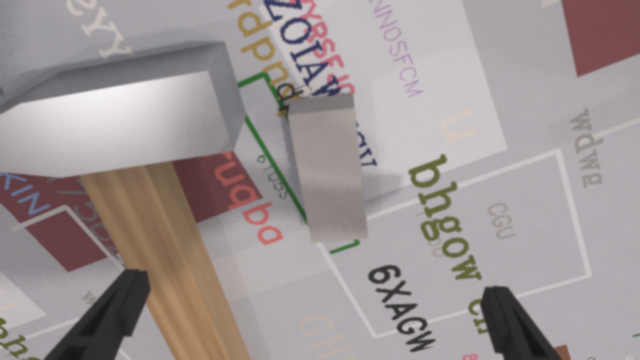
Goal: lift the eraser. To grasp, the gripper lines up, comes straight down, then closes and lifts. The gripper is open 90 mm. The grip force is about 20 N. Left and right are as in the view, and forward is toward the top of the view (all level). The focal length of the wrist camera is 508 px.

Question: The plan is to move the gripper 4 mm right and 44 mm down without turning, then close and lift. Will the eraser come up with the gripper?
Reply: No.

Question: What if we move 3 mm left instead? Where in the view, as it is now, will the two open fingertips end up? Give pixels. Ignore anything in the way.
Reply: (139, 279) and (471, 294)

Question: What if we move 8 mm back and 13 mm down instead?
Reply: (167, 270) and (465, 283)
